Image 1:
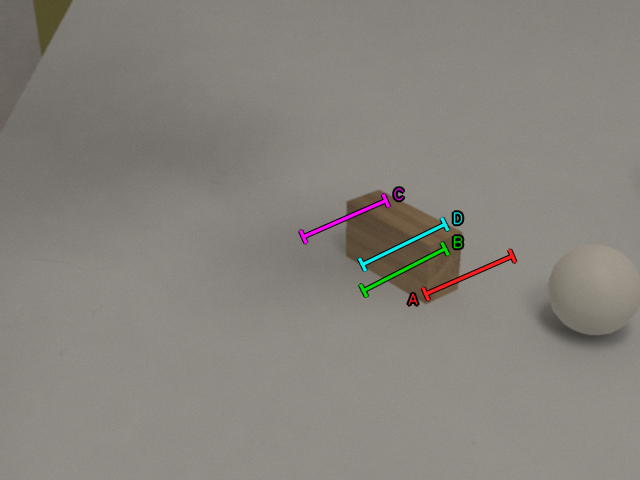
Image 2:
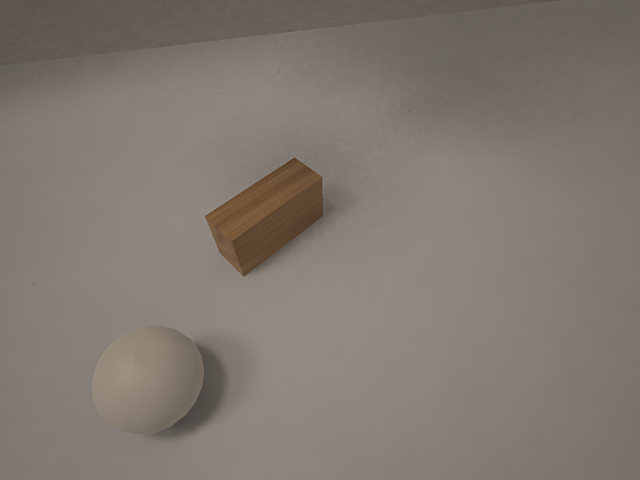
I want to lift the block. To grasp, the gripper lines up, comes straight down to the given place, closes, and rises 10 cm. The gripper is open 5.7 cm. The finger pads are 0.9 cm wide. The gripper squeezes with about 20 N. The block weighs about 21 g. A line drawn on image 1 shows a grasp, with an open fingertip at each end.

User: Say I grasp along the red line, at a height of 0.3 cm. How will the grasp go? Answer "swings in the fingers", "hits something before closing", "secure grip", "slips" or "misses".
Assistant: hits something before closing
